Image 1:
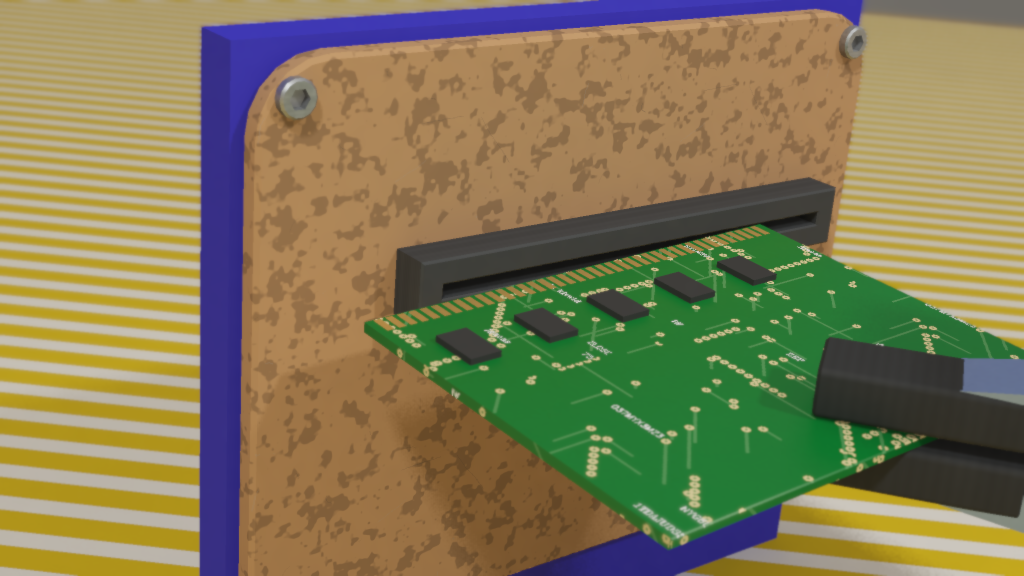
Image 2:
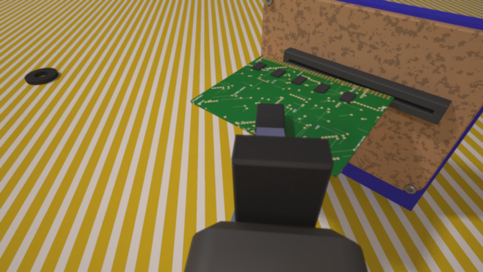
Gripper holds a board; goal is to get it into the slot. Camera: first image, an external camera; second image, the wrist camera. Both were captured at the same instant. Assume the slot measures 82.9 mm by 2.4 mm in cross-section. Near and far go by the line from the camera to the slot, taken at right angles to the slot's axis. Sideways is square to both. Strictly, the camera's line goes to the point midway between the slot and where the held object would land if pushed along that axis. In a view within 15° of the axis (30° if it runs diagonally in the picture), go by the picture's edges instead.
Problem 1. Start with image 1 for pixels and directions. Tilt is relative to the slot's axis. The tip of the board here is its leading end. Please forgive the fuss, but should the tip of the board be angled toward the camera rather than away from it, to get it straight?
No
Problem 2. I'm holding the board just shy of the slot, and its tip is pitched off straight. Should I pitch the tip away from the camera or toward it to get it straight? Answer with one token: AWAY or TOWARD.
AWAY
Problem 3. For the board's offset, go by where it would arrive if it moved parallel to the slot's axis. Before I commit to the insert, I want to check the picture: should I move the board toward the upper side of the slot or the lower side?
Move it toward the upper side in the picture.
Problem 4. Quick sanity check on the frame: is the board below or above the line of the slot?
Below
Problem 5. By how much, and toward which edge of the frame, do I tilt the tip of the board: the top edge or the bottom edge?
2° toward the bottom edge
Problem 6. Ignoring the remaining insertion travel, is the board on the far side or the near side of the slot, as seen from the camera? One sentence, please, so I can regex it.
It is on the near side.
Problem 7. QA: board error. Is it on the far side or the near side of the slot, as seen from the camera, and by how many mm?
Near side, 16 mm
